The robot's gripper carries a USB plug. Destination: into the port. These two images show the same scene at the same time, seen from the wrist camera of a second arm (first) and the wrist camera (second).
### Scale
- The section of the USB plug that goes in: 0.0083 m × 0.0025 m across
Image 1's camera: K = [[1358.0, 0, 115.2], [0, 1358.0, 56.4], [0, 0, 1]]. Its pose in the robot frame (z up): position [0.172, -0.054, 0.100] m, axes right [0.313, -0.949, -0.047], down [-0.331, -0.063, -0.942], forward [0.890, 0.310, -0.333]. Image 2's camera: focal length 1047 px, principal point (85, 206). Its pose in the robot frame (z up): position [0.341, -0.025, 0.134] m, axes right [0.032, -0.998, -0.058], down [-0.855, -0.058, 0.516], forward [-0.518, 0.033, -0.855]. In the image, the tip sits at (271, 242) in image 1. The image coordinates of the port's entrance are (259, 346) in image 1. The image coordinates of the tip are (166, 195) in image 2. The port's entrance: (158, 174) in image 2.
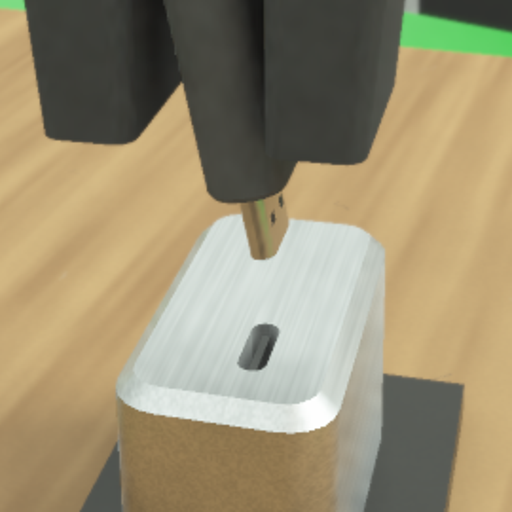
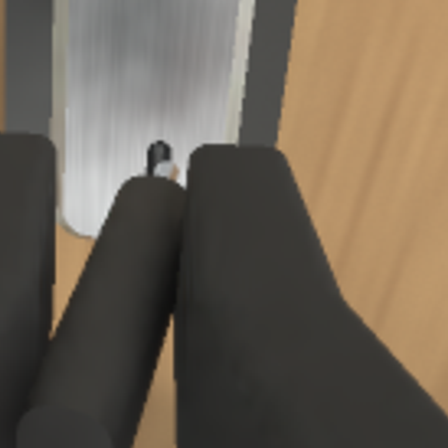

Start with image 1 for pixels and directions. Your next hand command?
Tilt the USB plug's back end 11° right and 2° to the near side, pivoting on its tip. Move the USB plug 1 mm left and 3 mm to the near side. Then push it straight in.
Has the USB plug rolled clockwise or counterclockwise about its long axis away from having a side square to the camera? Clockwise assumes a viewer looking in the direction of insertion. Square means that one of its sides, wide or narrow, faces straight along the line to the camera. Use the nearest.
clockwise
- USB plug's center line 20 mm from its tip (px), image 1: (228, 45)
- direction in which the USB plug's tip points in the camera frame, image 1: [0.23, 0.94, 0.27]
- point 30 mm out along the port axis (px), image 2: (158, 338)
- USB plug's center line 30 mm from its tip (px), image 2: (98, 376)
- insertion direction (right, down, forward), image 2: [0.06, -0.52, 0.85]
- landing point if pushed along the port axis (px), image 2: (165, 151)
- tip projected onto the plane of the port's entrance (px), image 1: (271, 331)
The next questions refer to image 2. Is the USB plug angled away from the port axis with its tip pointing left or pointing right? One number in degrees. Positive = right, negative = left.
+11
